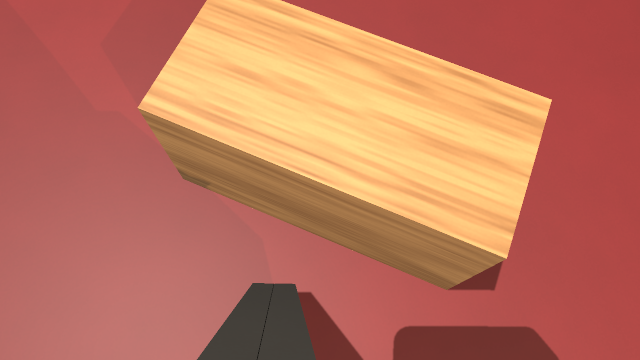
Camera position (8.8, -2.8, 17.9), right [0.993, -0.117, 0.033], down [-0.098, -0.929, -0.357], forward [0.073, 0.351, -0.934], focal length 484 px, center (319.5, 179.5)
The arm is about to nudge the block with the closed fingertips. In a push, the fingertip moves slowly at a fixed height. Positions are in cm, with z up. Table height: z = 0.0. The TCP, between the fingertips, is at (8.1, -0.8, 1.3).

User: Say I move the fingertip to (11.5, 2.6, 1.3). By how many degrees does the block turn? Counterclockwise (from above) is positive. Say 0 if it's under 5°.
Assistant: 20

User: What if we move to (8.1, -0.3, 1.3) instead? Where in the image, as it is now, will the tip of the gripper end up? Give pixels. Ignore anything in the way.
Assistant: (273, 288)
